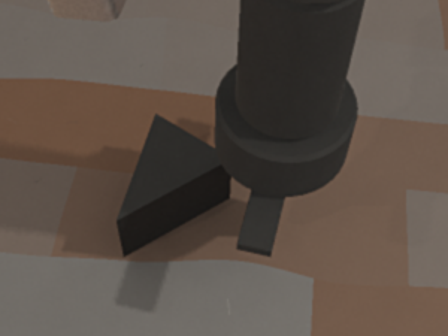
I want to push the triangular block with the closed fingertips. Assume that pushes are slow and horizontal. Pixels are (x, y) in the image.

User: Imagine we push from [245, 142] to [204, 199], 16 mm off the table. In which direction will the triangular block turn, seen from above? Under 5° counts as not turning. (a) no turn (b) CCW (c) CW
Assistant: c
